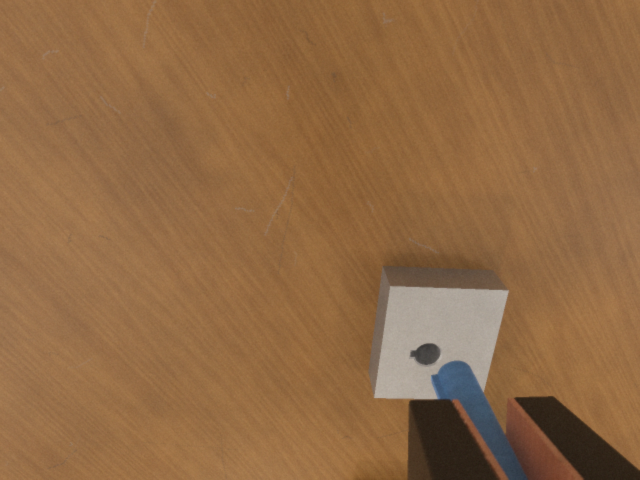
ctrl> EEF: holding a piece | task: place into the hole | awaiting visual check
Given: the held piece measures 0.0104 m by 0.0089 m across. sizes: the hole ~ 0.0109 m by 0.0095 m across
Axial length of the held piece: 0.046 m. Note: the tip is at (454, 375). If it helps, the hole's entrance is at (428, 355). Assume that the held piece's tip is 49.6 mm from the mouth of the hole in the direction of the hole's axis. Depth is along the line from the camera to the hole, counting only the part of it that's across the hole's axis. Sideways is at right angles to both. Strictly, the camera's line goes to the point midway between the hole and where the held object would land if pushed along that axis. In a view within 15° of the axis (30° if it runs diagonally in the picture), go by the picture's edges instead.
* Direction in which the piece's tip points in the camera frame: [-0.06, -0.41, 0.91]
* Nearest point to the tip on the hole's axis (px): (472, 464)
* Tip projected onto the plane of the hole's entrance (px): (411, 280)

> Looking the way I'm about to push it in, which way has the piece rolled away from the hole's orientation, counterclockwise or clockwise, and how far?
Counterclockwise, 12°.

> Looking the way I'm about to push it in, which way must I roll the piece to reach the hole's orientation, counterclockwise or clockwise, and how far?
Clockwise, 12°.

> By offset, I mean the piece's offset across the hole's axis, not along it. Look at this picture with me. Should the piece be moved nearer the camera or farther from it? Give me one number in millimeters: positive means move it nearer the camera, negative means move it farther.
-31.3 mm

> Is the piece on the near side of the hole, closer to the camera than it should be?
Yes

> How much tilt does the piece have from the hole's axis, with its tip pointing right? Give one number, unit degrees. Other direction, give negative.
0
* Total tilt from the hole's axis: 0°
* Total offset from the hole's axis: 31.7 mm
